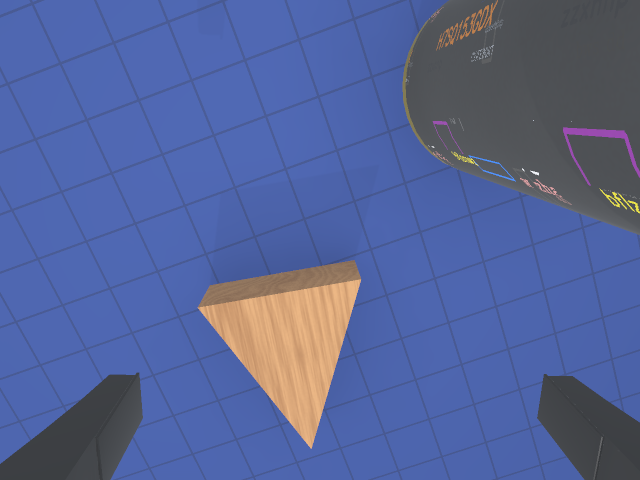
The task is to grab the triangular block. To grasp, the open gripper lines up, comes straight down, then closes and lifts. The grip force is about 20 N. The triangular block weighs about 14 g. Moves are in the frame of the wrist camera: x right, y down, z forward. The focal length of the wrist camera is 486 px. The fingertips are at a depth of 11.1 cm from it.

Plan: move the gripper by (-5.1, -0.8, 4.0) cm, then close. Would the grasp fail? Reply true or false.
true

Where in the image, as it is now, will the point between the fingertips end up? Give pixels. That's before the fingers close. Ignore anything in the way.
(173, 329)

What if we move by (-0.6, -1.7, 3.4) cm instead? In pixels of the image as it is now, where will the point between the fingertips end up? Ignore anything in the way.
(317, 301)

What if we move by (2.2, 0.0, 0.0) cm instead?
(441, 394)

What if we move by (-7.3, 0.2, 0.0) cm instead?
(23, 405)

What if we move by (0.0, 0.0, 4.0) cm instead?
(337, 354)

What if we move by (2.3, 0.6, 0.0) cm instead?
(446, 421)

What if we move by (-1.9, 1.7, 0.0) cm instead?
(258, 471)
